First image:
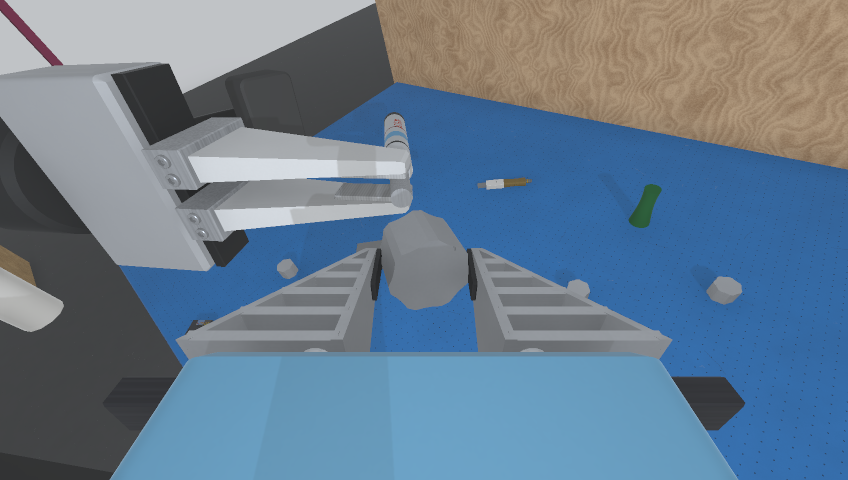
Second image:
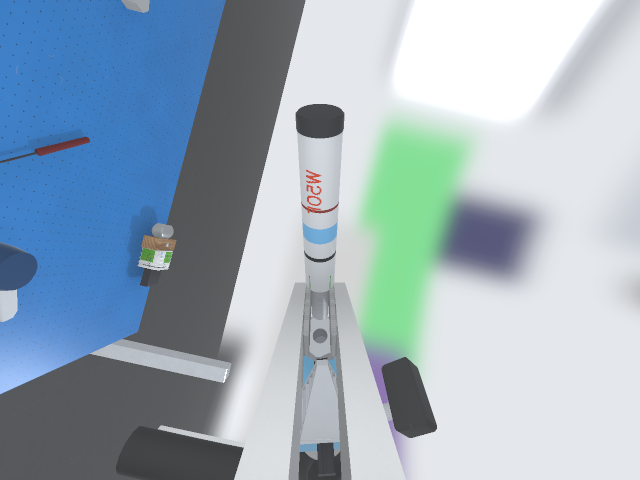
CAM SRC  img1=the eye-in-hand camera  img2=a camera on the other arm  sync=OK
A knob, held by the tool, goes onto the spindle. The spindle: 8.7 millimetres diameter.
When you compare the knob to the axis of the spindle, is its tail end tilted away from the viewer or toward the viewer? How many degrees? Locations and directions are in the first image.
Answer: 3 degrees toward

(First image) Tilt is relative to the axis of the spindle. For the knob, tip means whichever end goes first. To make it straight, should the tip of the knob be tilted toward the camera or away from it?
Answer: The tip should be tilted 3° toward the camera.

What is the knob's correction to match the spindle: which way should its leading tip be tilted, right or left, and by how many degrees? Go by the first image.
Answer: Right, 10 degrees

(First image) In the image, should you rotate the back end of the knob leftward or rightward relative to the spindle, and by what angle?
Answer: Leftward, 10°

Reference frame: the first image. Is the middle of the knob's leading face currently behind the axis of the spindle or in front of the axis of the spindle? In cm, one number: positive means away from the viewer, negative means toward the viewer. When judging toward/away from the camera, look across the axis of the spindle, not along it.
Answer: 0.00
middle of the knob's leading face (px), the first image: (415, 243)
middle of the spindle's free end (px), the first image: (401, 198)
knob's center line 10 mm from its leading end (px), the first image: (423, 260)
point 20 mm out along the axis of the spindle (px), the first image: (404, 225)
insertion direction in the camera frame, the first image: [-0.10, -0.59, 0.80]
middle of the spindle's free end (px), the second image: (319, 312)
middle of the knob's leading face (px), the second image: (320, 335)
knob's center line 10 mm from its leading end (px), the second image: (320, 340)
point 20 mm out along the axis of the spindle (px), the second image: (319, 331)
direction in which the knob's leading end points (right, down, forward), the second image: [-0.05, -0.59, -0.81]
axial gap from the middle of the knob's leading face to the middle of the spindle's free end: 3.10 cm
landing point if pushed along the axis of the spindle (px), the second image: (320, 307)
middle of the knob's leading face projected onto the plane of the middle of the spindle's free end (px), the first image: (409, 197)

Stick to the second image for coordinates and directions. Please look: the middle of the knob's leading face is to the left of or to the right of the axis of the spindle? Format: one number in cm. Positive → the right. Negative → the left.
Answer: 0.00
